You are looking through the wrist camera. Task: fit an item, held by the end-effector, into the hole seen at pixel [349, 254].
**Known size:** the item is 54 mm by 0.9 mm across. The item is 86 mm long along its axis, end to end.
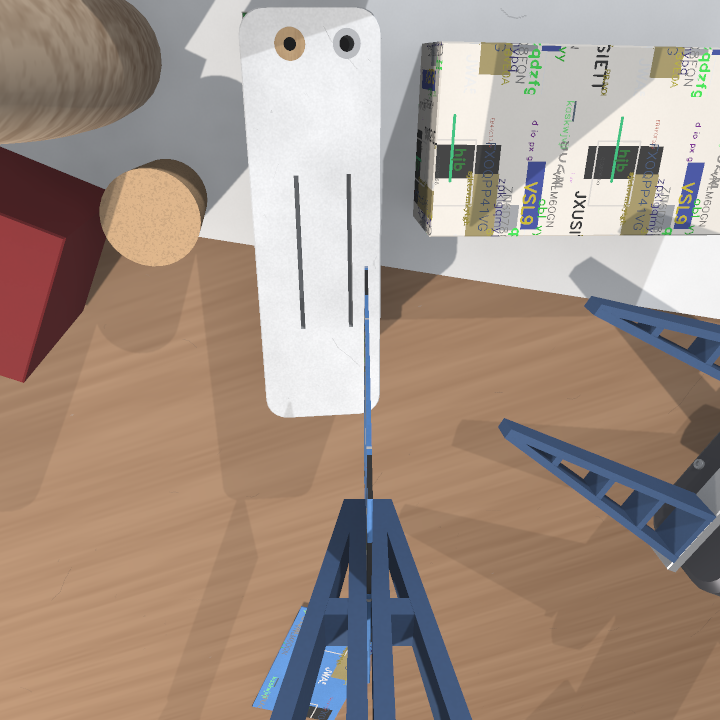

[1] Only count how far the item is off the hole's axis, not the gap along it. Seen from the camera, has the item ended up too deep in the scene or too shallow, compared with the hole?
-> Too deep
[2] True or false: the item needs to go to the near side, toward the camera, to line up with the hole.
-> True
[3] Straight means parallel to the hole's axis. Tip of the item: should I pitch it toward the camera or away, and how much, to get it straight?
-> Away, 8°
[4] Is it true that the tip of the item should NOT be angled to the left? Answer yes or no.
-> no
